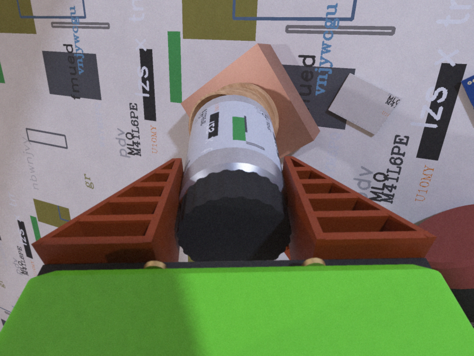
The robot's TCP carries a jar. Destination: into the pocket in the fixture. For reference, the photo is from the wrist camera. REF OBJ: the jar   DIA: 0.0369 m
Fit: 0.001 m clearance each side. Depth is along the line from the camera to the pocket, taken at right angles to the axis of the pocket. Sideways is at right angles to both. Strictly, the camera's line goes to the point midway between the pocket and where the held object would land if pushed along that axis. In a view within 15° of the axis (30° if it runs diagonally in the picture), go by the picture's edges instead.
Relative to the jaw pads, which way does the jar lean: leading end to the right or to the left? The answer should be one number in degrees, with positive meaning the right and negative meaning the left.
0
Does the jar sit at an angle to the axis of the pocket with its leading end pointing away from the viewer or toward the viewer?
away
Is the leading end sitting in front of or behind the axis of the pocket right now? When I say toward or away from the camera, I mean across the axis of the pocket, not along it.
in front
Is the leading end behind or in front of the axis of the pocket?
in front
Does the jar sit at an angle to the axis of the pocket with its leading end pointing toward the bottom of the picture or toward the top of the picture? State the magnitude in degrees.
up, 27°
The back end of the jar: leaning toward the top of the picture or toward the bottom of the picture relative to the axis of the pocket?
down
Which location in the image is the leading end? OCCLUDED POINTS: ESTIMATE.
[232, 130]
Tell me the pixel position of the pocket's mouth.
[222, 131]
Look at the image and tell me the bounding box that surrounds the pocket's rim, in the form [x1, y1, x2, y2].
[190, 94, 256, 166]
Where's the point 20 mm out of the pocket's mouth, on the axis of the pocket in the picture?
[204, 140]
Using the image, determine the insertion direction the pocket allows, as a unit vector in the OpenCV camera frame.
[0.38, -0.34, 0.86]
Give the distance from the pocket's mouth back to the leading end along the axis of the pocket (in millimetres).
17.9 mm
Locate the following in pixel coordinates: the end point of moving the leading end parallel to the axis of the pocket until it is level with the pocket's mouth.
[245, 122]
